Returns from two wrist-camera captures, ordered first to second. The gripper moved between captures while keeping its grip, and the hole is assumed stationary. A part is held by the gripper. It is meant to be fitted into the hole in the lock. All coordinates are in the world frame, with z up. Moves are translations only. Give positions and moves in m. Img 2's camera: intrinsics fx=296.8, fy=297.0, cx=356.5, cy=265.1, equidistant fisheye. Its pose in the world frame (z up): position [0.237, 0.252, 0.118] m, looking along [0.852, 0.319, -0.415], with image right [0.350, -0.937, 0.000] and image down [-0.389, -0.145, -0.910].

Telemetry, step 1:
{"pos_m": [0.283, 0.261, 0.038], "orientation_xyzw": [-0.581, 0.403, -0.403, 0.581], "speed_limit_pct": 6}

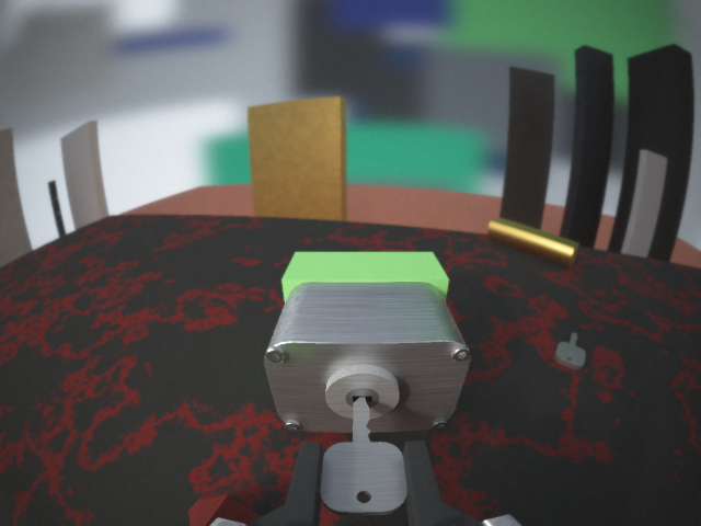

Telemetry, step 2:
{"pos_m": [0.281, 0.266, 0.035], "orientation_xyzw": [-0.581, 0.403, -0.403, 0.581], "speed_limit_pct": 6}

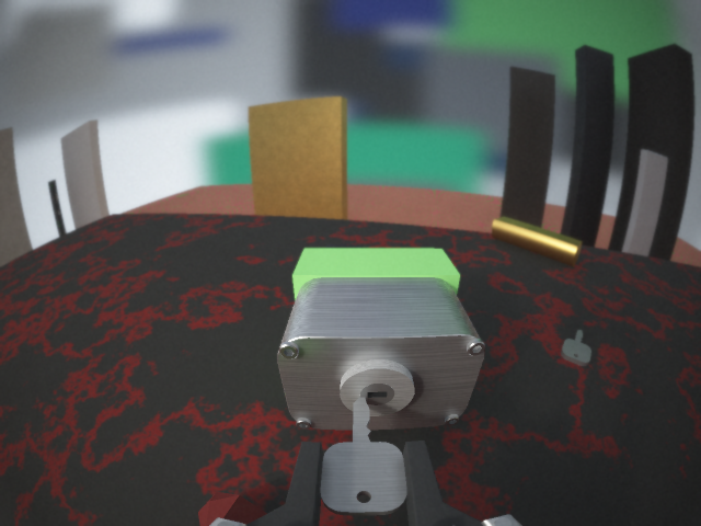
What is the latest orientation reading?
[-0.581, 0.403, -0.403, 0.581]
